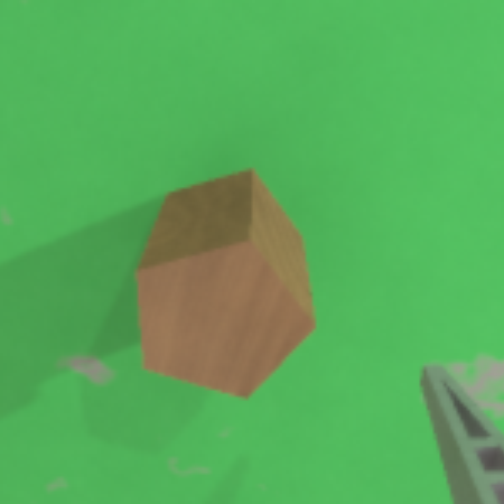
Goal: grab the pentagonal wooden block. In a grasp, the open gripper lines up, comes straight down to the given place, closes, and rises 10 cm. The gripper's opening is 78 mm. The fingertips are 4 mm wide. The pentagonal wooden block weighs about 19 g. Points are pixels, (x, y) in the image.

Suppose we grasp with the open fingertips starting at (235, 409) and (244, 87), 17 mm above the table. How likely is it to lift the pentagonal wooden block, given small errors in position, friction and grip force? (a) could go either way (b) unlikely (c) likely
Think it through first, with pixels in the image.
Way in: clear.
The fingers overlap it by 24 mm from their tips.
Width at the pads: 33 mm
Once gripped, the pads press on it head-on.
Weight: about 19 g
Center of mass: (223, 273), 3 mm horizontally from the middle of where it's gripped
The pads can hold that.
Answer: c
